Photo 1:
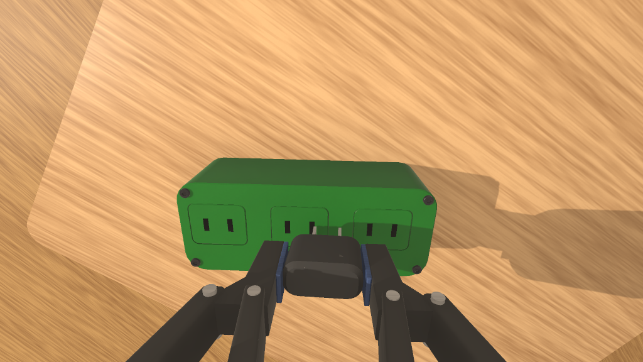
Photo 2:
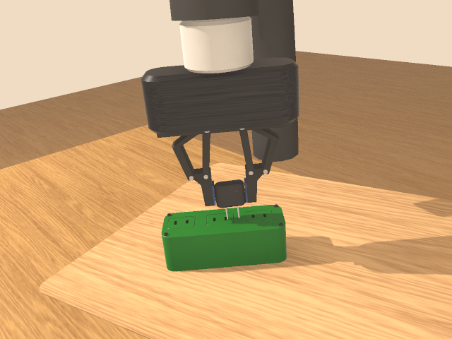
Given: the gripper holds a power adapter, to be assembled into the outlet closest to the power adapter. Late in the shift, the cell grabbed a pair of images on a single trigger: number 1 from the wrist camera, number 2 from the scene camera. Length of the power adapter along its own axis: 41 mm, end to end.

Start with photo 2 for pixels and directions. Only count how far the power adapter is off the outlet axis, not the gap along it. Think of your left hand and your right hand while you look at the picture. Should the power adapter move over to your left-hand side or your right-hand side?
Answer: It should move over to the left-hand side.
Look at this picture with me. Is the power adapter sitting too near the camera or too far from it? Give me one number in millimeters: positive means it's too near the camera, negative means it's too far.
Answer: +2 mm
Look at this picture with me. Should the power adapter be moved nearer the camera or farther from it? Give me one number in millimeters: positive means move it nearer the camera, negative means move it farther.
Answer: -2 mm
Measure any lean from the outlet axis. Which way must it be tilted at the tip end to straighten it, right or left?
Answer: left
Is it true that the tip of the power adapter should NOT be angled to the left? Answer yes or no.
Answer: no
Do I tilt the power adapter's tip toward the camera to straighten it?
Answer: No.
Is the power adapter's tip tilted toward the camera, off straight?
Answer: Yes.
